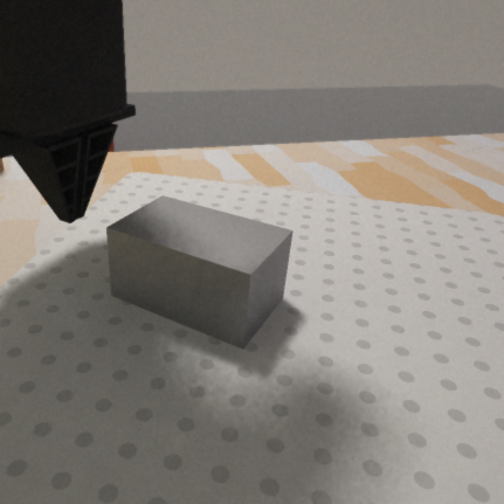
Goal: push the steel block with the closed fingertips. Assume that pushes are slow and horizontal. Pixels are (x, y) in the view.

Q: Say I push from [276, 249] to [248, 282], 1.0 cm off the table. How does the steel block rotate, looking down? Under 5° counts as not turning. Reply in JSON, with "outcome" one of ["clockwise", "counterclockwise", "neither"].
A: {"outcome": "clockwise"}
